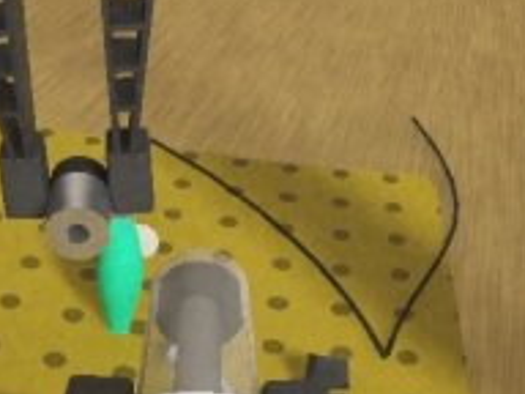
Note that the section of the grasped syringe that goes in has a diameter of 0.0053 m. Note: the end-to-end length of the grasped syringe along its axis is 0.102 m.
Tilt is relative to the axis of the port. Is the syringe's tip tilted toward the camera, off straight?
No.

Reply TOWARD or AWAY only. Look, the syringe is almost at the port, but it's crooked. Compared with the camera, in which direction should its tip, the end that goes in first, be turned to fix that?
TOWARD

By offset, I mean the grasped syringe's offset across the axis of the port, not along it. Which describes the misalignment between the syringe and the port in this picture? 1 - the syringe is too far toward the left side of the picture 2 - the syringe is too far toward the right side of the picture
2

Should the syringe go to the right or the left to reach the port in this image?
The left

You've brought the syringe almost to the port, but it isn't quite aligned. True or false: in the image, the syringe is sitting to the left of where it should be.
False

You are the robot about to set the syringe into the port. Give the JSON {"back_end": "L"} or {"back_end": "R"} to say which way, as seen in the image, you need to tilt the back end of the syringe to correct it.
{"back_end": "R"}

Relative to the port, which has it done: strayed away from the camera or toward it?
away

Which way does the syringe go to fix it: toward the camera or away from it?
Toward the camera, 6.3 mm.

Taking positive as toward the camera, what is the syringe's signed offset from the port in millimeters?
-6.3 mm
